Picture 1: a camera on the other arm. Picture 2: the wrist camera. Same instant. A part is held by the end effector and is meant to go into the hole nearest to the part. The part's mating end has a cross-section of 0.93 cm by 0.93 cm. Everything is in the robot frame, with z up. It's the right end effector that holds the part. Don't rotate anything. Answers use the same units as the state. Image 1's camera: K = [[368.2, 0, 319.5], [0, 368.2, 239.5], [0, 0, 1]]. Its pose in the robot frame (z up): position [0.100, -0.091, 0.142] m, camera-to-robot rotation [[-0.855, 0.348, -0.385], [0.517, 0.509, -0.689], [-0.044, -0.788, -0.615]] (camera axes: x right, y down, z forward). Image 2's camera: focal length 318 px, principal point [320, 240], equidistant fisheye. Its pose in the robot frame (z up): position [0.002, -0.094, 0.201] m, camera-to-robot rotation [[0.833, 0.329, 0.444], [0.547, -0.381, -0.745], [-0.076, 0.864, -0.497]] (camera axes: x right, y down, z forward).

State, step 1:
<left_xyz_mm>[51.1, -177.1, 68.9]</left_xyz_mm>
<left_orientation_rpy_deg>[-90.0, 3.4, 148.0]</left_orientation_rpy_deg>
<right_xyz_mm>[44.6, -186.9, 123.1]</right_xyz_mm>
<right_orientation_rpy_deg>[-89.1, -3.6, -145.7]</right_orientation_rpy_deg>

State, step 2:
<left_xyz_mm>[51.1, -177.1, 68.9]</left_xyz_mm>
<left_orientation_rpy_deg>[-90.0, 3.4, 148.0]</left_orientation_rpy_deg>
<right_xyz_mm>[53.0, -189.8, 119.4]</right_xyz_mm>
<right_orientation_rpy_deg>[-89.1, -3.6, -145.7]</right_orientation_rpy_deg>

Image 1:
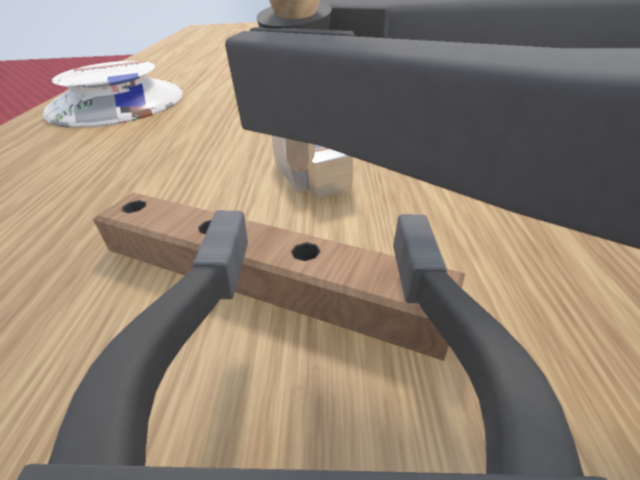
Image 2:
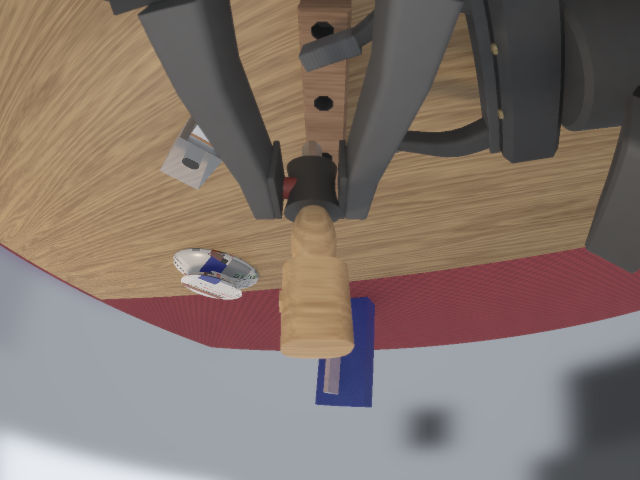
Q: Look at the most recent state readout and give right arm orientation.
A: [-89.1, -3.6, -145.7]
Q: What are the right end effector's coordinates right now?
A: [53.0, -189.8, 119.4]
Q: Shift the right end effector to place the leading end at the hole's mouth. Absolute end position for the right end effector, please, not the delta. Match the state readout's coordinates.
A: [55.3, -186.6, 86.0]
